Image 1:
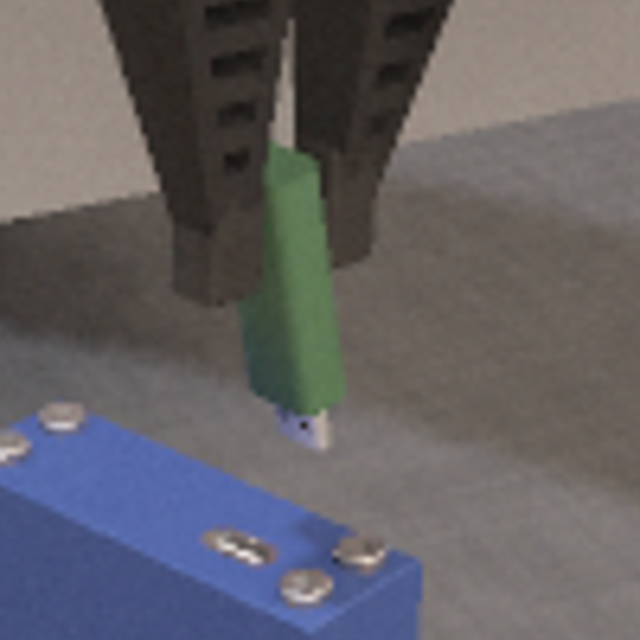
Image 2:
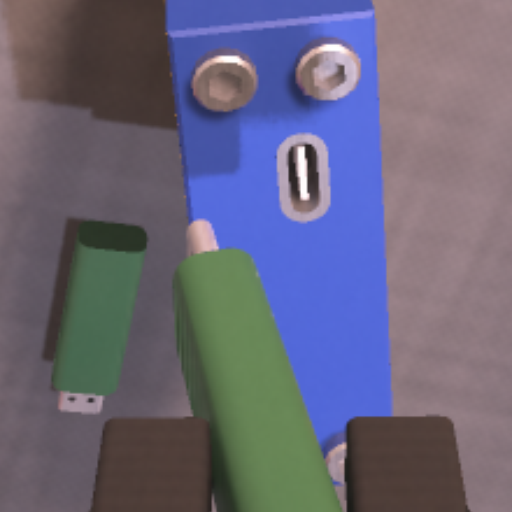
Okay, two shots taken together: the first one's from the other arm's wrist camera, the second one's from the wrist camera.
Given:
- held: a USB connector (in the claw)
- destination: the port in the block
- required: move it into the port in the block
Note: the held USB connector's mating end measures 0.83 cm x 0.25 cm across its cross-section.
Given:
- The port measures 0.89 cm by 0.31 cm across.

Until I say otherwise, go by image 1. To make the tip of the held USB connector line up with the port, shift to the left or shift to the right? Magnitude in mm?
left, 8 mm
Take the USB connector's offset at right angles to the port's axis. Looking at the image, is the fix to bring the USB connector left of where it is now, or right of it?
The fix is to bring it left.
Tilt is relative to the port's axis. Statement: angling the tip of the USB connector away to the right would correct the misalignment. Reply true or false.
false
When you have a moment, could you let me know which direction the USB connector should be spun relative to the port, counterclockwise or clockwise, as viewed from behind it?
Counterclockwise
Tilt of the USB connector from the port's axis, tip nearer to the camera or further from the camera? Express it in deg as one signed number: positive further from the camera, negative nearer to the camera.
6.2
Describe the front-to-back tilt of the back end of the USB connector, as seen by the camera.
Leaning toward the camera
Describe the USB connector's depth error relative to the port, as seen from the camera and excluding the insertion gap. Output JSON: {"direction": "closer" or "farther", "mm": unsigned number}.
{"direction": "farther", "mm": 8}
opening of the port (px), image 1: [240, 546]
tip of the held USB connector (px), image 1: [304, 437]
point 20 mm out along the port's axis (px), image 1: [237, 406]
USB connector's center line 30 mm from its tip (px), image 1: [275, 234]
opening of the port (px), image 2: [303, 178]
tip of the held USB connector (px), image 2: [199, 253]
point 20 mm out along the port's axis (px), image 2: [328, 309]
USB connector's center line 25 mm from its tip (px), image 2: [258, 452]
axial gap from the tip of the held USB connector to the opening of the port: 11 mm
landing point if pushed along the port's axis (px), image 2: [195, 184]
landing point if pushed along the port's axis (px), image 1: [304, 512]
